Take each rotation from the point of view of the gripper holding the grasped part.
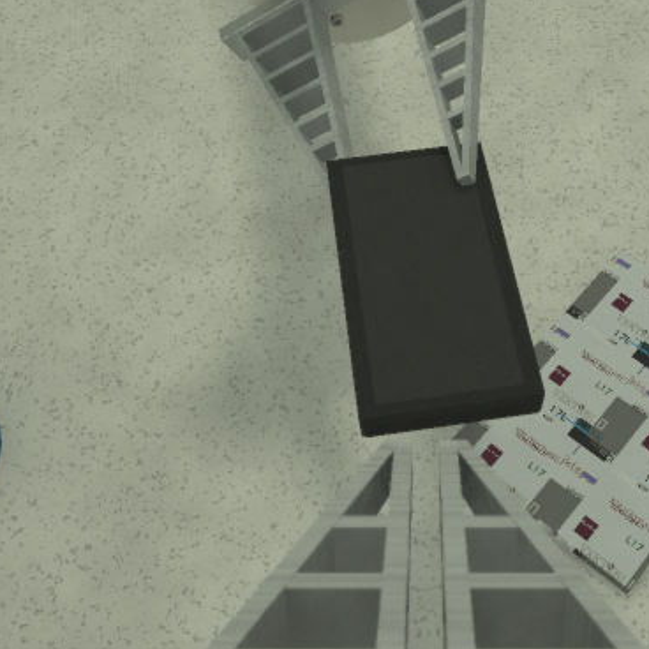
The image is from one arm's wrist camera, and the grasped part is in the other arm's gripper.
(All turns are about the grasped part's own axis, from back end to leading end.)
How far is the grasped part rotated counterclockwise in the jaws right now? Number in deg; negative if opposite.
26
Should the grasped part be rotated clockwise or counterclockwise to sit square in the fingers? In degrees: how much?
Clockwise, 26°
